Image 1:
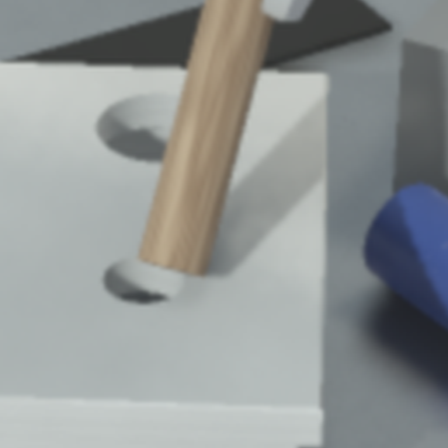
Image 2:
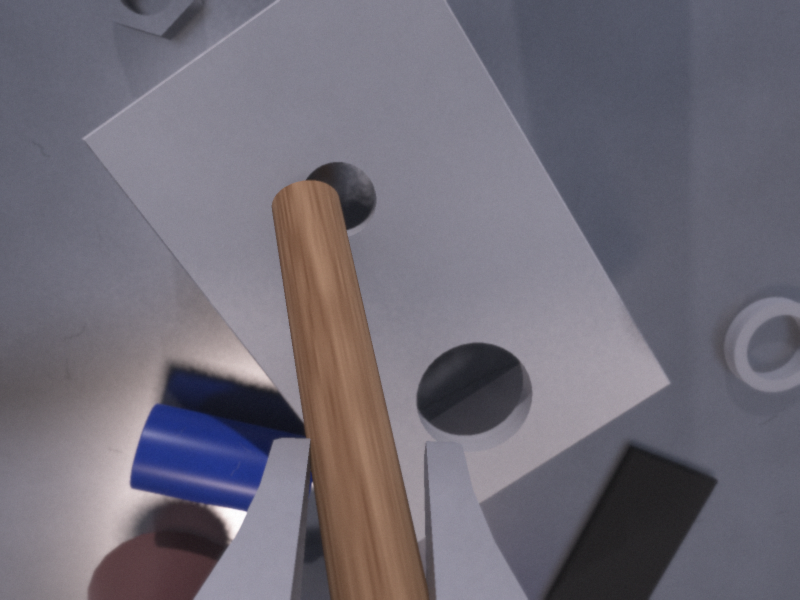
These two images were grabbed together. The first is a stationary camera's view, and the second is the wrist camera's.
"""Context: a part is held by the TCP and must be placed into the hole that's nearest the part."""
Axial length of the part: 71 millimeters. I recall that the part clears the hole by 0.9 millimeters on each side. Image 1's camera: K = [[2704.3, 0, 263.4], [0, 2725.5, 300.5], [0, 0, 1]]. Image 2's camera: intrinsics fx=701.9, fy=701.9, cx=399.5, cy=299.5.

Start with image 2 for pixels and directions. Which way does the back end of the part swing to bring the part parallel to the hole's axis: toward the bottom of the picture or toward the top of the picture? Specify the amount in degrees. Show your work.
Leading end at [306, 205]
50 mm back along its center line: [362, 504]
If it were straight, that would be at [281, 274]
The difference has a component of 272.1 px toward the bottom of the picture
At about 8.7 px/mm, that's 272.1 / 8.7 = 31.3 mm
Its back end leans asin(31.3 / 50) = 39° that way, so its leading end points toward the top of the picture
=> up, 39°
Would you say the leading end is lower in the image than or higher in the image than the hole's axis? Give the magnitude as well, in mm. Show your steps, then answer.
Leading end at [306, 205], hole at [338, 200]
Gap along the axis ≈ 4.2 mm
Pushed straight in, it lands at [307, 201]
Its miss has a component of 1.2 px toward the bottom of the picture
Scale that way ≈ 6.0 px/mm
Offset = 1.2 / 6.0 = 0.2 mm
=> lower, 0.2 mm
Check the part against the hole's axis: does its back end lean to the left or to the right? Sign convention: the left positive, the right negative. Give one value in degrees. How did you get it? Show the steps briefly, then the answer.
Leading end at [306, 205]
50 mm back along its center line: [362, 504]
If it were straight, that would be at [281, 274]
The difference has a component of 69.8 px to the right
At about 9.43 px/mm, that's 69.8 / 9.43 = 7.4 mm
Its back end leans asin(7.4 / 50) = 9° that way, so its leading end points to the left
=> -9
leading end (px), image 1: [171, 268]
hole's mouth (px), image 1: [143, 279]
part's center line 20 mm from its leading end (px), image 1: [204, 142]
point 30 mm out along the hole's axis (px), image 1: [143, 115]
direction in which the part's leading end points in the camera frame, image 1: [-0.26, 0.97, -0.03]
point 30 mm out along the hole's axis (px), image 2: [338, 229]
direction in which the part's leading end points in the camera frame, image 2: [-0.21, -0.80, 0.56]
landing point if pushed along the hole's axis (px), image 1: [171, 291]
